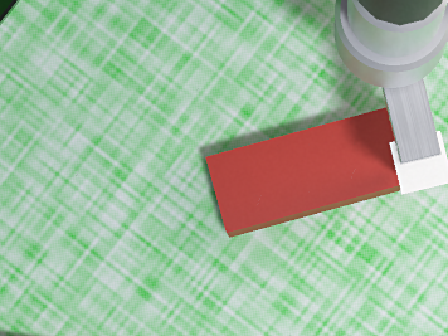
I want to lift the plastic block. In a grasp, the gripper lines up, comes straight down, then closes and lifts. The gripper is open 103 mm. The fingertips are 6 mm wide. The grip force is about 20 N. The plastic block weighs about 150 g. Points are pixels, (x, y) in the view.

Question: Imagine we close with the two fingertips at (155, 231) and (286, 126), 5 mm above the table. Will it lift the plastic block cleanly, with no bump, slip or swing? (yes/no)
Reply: no
